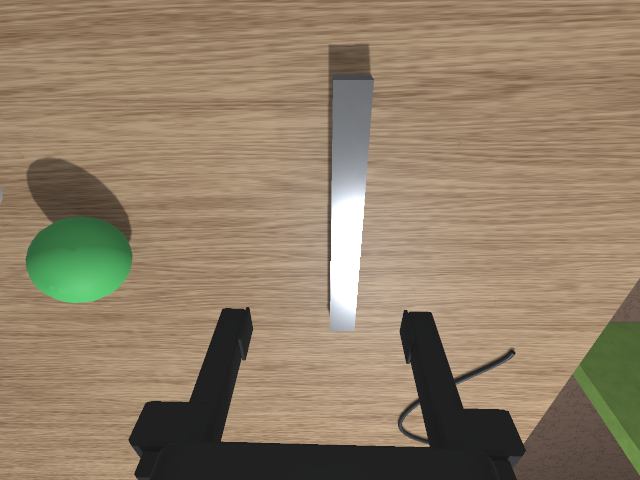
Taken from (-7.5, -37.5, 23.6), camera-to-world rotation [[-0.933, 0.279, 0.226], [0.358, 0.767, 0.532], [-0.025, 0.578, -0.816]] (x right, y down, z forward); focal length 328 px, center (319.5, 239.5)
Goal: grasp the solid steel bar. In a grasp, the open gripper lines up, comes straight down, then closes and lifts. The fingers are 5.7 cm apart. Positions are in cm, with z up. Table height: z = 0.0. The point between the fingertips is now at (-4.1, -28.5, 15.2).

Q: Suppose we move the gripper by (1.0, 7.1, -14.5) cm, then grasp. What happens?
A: It's held firmly, and lifts cleanly.

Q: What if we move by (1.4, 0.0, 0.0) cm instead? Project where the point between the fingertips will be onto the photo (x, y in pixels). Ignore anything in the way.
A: (291, 327)

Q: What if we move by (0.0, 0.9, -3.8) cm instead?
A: (333, 270)

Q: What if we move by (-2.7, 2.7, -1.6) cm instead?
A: (404, 315)

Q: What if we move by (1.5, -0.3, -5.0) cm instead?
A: (298, 246)
